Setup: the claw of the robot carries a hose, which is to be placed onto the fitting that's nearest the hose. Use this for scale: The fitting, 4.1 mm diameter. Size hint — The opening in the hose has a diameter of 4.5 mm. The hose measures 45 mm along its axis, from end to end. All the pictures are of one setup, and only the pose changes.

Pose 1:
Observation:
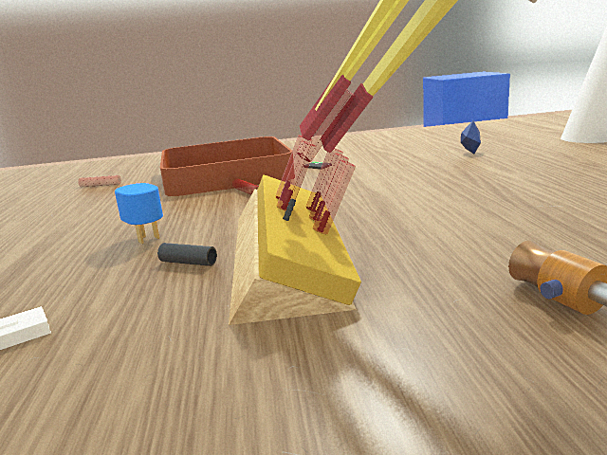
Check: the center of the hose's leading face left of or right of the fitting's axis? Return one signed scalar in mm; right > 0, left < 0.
-3.3
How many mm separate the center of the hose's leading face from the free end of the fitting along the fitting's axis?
26.0 mm

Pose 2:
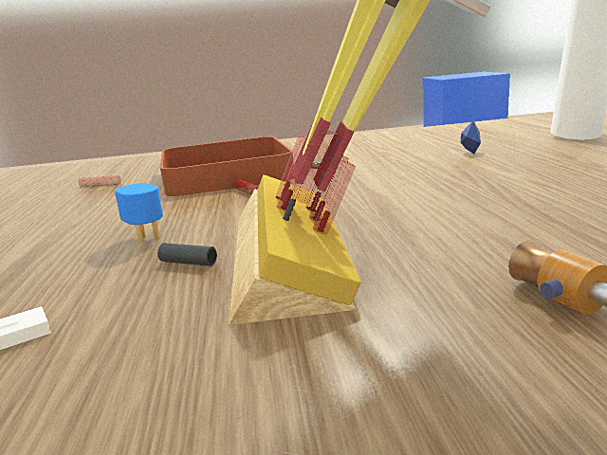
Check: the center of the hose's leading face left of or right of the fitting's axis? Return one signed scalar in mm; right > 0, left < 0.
4.4
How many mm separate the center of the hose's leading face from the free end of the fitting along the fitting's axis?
0.3 mm

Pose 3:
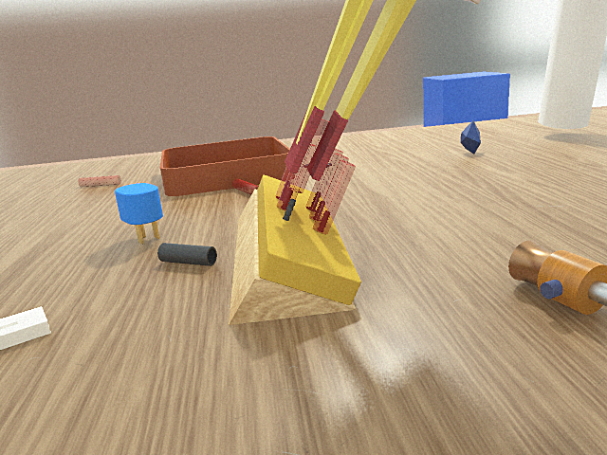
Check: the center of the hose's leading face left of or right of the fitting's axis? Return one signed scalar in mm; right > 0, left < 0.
-1.1
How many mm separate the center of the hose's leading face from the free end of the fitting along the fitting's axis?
4.9 mm
